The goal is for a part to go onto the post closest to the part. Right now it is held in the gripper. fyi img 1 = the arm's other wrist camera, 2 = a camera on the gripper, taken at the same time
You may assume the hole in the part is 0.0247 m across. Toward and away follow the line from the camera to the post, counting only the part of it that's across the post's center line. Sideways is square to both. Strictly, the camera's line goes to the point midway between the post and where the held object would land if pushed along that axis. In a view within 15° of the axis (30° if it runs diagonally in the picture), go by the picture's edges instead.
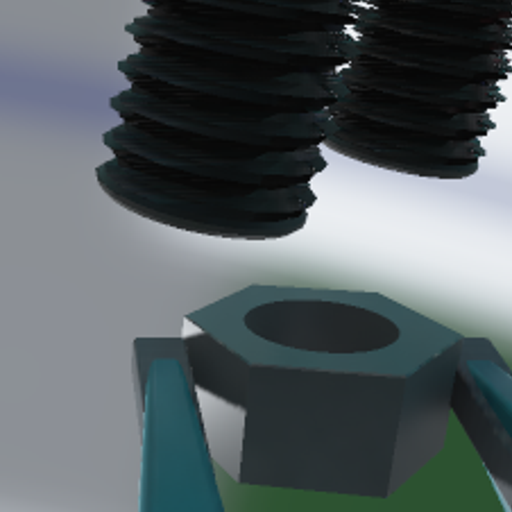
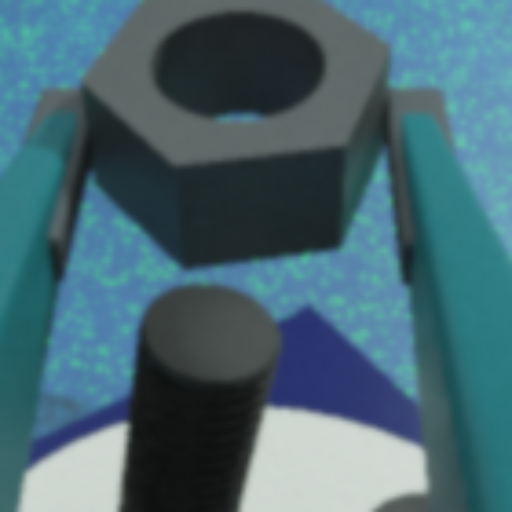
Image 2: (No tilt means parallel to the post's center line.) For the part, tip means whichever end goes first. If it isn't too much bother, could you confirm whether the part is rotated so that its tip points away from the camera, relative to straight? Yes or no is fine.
Yes

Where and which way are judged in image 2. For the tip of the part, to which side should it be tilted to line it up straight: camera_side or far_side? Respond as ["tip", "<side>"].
["tip", "camera_side"]

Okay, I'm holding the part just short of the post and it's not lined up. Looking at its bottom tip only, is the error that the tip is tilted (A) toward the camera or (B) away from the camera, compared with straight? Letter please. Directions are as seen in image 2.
B

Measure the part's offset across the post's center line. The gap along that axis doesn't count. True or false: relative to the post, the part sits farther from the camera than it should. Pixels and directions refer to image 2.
True

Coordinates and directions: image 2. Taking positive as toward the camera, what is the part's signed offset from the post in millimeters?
-5.5 mm

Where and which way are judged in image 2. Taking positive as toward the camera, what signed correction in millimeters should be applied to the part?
+5.5 mm

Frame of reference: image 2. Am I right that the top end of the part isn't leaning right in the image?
Yes

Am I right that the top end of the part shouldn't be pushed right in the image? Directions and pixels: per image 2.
No
